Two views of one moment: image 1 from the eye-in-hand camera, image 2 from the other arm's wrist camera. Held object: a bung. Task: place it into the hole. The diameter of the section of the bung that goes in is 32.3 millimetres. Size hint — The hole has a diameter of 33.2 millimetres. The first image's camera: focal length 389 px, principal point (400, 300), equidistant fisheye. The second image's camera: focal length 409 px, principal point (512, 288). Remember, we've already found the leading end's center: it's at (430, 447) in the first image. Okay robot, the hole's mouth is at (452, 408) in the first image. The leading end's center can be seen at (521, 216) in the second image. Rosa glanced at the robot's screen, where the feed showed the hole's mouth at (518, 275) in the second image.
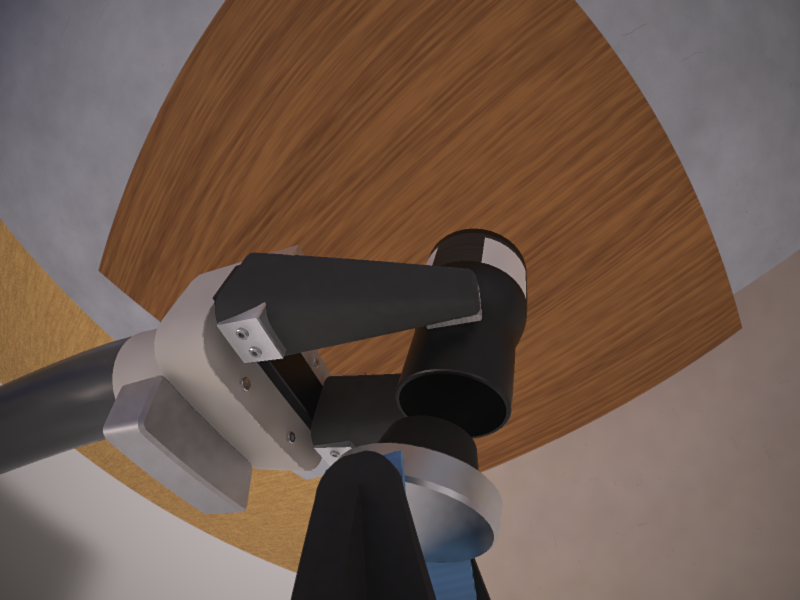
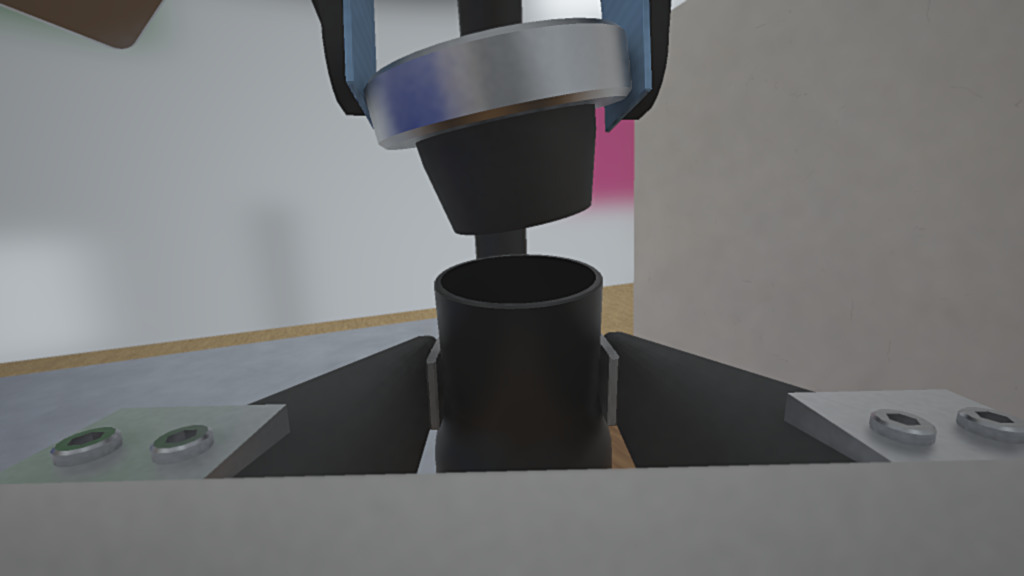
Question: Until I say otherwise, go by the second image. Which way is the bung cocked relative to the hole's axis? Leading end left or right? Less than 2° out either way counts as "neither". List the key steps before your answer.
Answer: Leading end at (521, 216)
20 mm back along its center line: (500, 107)
If it were straight, that would be at (519, 104)
The difference has a component of 18.4 px left
At about 5.56 px/mm, that's 18.4 / 5.56 = 3.3 mm
Its tail end leans asin(3.3 / 20) = 9° that way, so its leading end points right
Final answer: right

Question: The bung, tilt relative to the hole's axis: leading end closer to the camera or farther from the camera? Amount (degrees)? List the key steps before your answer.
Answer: Leading end at (521, 216)
20 mm back along its center line: (500, 107)
If it were straight, that would be at (519, 104)
The difference has a component of 0.1 px farther from the camera
At about 0.48 px/mm, that's 0.1 / 0.48 = 0.2 mm
Its tail end leans asin(0.2 / 20) = 1° that way, so its leading end points closer to the camera
Final answer: closer, 1°

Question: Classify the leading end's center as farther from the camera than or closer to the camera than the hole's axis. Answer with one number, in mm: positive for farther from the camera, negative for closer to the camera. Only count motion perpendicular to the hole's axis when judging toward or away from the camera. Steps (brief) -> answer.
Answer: The second image: leading end at (521, 216), hole at (518, 275)
The first image: leading end at (430, 447), hole at (452, 408)
Let g be the gap along the axis, d the offset away from the second image's camera, and s the offset to the right in the second image
s ≈ 1.1 mm
In the second image it looks 11.5 mm out along the axis: 0.95 g + 0.3 d = 11.5
In the first image it looks -3.7 mm across the axis (right is positive): 0.96 d + 0.28 s = -3.7
Solving: g = 13.4 mm, d = -4.2 mm
Final answer: -4.2
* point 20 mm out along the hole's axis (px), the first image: (439, 466)
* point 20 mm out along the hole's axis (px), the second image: (515, 180)
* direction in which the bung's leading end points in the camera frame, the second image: [0.20, 0.93, 0.31]
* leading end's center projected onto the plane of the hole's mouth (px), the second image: (523, 281)
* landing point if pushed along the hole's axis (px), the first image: (439, 410)

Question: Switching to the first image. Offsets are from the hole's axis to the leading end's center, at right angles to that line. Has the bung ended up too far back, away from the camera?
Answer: Yes

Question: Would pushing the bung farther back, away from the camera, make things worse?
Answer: Yes
